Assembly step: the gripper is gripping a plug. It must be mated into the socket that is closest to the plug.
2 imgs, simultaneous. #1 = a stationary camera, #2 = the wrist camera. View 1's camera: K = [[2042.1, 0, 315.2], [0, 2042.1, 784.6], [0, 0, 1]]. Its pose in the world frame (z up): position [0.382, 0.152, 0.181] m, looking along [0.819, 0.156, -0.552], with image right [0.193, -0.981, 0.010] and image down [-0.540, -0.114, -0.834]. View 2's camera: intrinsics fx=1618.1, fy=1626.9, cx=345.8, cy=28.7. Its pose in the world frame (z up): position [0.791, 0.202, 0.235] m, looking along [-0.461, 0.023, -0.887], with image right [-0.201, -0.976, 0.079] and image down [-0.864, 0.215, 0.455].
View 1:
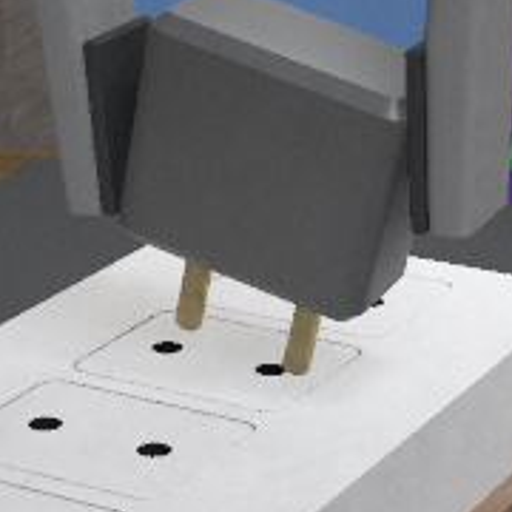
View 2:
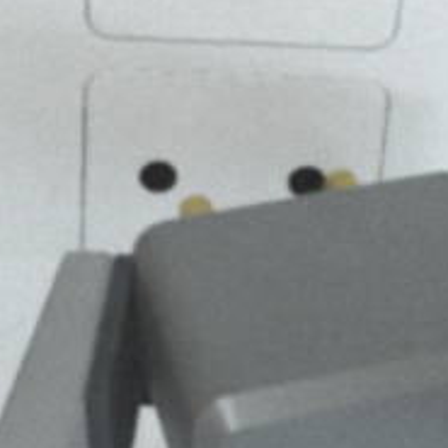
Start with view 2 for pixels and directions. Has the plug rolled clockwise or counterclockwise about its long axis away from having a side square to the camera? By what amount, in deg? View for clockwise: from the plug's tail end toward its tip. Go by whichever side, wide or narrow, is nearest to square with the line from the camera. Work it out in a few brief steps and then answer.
Across its tip, its midline runs from [177, 209] to [353, 178]
Square to the camera, that would run from [184, 234] to [348, 153]
So it's rolled about 20° clockwise
Final answer: clockwise, 20 degrees
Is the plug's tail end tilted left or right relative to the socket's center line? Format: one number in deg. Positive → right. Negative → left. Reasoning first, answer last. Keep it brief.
Tip at [266, 193]
30 mm back along its center line: [338, 341]
If it were straight, that would be at [276, 342]
The difference has a component of 62.1 px right
At about 9.0 px/mm, that's 62.1 / 9.0 = 6.9 mm
Its tail end leans asin(6.9 / 30) = 13° that way, so its tip points left
Final answer: +13
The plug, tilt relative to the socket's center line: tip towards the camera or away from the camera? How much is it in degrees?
towards, 2 degrees
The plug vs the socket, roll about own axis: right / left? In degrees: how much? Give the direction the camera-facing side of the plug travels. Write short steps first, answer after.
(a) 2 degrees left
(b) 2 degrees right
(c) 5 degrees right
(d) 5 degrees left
Across its tip, its midline runs from [177, 209] to [353, 178]
Matched to the socket, that would run from [177, 202] to [353, 185]
So it's rolled about 5° left
Final answer: d
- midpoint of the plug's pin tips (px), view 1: [241, 347]
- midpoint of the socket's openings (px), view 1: [218, 358]
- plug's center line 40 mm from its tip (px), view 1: [292, 104]
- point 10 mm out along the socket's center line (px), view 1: [217, 297]
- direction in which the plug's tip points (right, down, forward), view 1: [-0.21, 0.74, 0.63]
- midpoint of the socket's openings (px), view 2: [232, 179]
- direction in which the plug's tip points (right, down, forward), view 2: [-0.31, -0.46, 0.83]
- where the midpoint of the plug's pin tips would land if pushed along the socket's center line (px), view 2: [266, 182]
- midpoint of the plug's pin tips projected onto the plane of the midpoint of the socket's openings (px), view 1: [241, 364]
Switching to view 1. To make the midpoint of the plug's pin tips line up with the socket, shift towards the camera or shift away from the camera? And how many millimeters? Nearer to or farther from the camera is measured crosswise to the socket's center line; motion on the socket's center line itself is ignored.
away, 2.4 mm
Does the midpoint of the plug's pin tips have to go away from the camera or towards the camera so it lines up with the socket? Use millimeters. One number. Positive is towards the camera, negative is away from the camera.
-2.4
